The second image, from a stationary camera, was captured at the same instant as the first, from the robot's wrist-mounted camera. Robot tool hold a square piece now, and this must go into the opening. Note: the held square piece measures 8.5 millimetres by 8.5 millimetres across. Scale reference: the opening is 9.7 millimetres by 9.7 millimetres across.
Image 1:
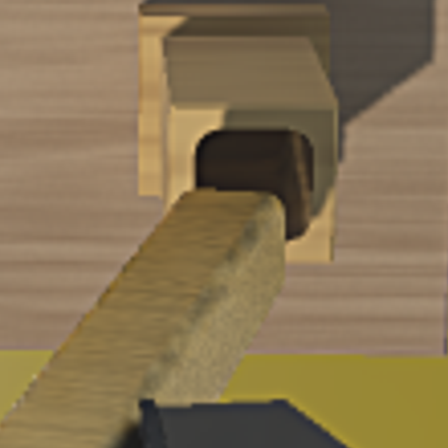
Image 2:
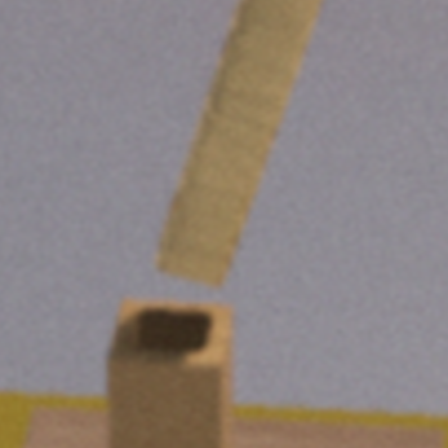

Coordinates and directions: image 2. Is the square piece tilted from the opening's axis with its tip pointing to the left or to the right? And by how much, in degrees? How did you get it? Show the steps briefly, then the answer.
Tip at [191, 262]
30 mm back along its center line: [264, 45]
If it were straight, that would be at [188, 35]
The difference has a component of 76.0 px to the right
At about 8.93 px/mm, that's 76.0 / 8.93 = 8.5 mm
Its tail end leans asin(8.5 / 30) = 16° that way, so its tip points to the left
Answer: Left, 16°
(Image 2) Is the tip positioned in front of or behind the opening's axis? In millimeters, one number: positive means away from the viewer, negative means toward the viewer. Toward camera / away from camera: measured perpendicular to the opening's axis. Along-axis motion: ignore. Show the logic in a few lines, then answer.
Image 2: tip at [191, 262], opening at [170, 330]
Image 1: tip at [230, 242], opening at [253, 185]
Let g be the gap along the axis, d the offset away from image 2's camera, and s the offset to the right in image 2
s ≈ 2.6 mm
In image 2 it looks 8.1 mm out along the axis: 0.84 g + 0.54 d = 8.1
In image 1 it looks 3.9 mm out along the axis: 0.3 g + 0.95 d - 0.13 s = 3.9
Solving: g = 8.5 mm, d = 1.8 mm
Answer: +1.8
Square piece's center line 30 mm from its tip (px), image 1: [126, 396]
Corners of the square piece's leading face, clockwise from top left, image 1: [176, 188], [283, 193], [285, 297], [179, 289]
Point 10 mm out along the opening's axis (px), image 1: [262, 223]
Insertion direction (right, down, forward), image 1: [0.09, -0.24, 0.97]
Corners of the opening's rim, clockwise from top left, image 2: [135, 306], [215, 310], [206, 354], [125, 350]
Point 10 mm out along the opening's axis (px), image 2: [169, 259]
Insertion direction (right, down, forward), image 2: [0.01, 0.83, 0.56]
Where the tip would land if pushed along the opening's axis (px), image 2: [192, 322]
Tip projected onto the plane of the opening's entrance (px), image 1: [224, 209]
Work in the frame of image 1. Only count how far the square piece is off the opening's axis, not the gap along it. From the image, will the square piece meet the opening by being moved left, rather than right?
No
